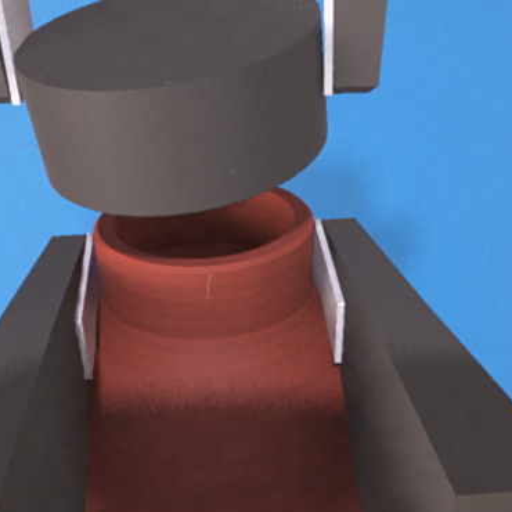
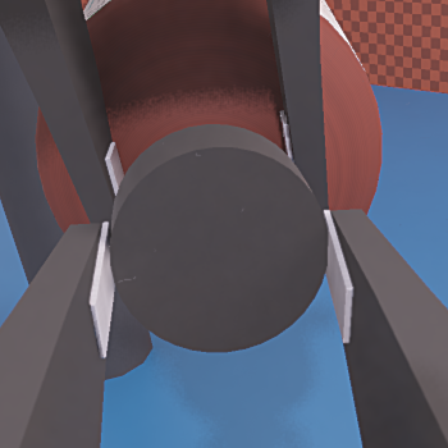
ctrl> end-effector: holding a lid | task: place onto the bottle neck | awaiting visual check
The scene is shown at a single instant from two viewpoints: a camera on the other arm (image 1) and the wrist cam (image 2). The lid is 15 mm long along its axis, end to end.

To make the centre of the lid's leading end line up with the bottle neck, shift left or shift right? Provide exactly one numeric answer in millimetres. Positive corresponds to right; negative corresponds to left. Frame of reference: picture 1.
1.6
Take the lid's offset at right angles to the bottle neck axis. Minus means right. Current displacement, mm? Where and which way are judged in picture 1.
1.6 mm
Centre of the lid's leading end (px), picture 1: (186, 146)
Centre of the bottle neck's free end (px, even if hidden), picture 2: (212, 229)
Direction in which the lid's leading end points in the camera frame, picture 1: [0.13, 0.75, 0.65]
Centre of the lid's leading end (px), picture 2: (213, 225)
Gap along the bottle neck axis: 13.1 mm
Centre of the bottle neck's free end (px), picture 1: (203, 217)
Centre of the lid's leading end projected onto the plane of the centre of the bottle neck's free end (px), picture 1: (193, 239)
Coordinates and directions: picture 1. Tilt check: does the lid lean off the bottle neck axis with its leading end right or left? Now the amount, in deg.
5° right
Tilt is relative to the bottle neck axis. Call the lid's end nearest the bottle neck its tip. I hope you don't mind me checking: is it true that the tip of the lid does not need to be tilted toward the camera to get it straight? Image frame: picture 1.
No
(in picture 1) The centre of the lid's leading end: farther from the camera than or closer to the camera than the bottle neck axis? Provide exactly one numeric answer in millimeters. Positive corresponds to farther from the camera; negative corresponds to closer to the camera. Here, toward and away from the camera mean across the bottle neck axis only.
-7.1
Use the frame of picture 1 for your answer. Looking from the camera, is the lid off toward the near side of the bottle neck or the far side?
Near side
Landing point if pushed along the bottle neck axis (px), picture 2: (213, 195)
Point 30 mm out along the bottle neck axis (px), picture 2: (214, 308)
